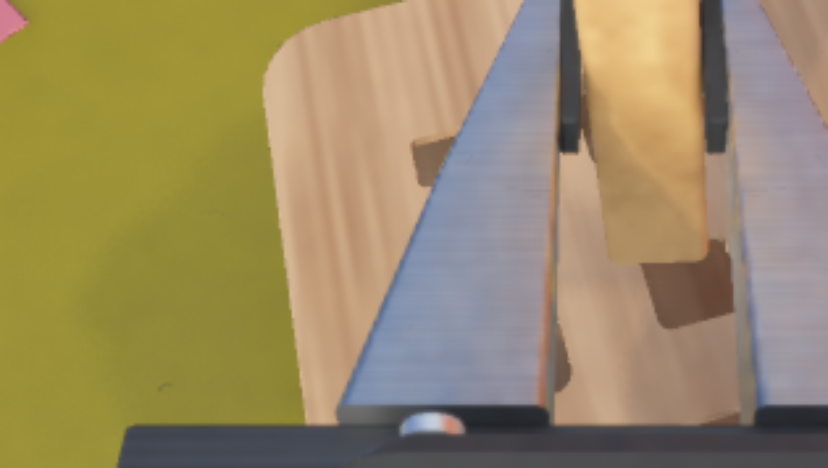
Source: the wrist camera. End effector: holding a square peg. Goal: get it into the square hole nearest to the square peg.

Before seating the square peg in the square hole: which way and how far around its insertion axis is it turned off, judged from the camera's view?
clockwise 14°

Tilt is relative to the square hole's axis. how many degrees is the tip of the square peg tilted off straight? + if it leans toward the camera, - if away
+3°

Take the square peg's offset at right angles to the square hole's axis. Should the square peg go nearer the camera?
No

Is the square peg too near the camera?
Yes

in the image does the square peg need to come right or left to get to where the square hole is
right
